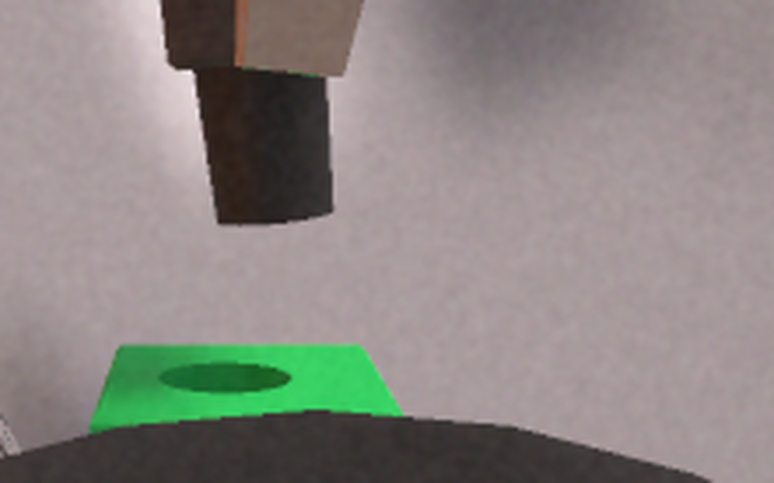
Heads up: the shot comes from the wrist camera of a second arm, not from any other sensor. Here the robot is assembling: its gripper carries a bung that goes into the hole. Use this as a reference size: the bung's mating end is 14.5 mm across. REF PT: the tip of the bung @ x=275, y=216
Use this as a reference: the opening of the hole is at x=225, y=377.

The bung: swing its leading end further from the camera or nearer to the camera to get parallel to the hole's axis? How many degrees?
1° nearer
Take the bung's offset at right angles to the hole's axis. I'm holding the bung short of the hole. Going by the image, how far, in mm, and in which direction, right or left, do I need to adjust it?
5.6 mm, left
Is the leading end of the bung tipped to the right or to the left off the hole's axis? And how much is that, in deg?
6° right
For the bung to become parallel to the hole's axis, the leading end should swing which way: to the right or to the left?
left
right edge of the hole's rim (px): x=291, y=377
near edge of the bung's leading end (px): x=276, y=224
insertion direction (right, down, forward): [0.00, 0.99, 0.14]
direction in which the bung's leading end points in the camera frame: [0.11, 0.98, 0.16]
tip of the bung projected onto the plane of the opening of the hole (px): x=274, y=377
